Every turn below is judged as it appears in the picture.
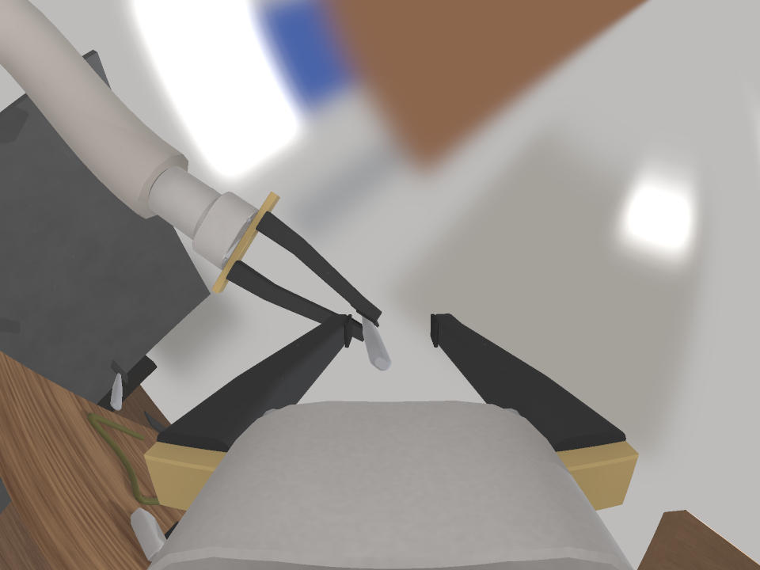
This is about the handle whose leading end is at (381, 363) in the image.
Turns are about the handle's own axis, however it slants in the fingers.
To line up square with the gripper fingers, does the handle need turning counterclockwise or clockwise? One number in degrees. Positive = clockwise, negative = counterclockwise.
-7

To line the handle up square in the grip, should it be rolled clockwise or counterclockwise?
Counterclockwise
